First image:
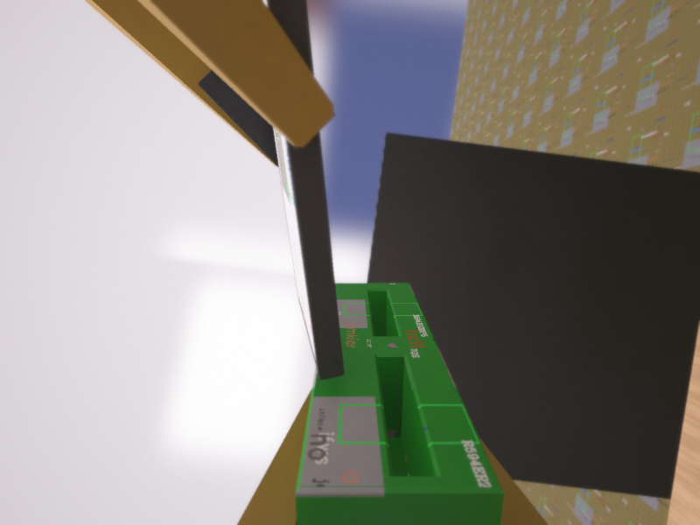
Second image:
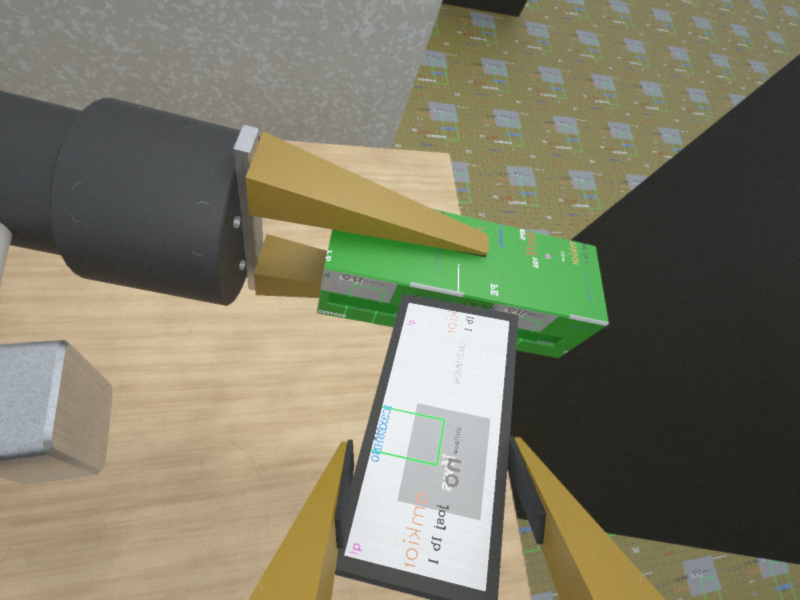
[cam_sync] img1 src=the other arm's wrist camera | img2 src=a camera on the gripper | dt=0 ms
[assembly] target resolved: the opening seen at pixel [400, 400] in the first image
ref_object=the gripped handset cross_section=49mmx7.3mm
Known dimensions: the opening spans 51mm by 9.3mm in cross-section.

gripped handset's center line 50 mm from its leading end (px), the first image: [299, 190]
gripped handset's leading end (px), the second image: [458, 307]
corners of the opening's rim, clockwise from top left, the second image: [329, 293], [437, 314], [431, 323], [327, 303]
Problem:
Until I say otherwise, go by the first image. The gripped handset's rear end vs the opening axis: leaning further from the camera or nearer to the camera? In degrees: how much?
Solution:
nearer, 9°
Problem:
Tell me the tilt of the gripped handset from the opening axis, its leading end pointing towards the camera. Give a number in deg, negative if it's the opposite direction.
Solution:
-9
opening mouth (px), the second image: [382, 309]
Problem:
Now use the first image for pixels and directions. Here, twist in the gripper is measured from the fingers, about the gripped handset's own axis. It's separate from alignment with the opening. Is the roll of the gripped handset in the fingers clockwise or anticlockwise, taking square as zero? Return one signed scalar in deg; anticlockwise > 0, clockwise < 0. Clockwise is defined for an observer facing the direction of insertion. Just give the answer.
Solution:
-1
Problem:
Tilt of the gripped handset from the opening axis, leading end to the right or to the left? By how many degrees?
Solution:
right, 4°
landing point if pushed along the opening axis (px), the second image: [459, 295]
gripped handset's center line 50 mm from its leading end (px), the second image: [440, 417]
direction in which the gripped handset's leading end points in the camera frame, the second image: [0.21, -0.78, 0.58]
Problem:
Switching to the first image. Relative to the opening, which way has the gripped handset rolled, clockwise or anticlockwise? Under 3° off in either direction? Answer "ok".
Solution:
anticlockwise
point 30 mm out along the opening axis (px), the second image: [375, 368]
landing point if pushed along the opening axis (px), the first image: [318, 349]
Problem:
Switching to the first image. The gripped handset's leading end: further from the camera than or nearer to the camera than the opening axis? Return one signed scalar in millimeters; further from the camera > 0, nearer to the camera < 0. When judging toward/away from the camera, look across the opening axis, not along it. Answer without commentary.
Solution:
29
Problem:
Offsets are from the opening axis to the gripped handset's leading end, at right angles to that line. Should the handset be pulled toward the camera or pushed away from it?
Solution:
pulled
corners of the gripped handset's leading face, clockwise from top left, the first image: [301, 302], [314, 299], [340, 375], [322, 380]
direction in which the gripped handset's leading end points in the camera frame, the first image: [0.07, 0.91, 0.41]
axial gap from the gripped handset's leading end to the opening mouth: 6 mm
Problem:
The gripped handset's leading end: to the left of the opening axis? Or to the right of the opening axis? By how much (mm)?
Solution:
left, 25 mm
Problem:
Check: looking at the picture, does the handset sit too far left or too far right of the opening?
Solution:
Too far left
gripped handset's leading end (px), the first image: [318, 333]
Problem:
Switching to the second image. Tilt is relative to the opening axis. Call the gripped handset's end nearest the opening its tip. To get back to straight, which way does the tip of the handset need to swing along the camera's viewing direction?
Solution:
Toward the camera
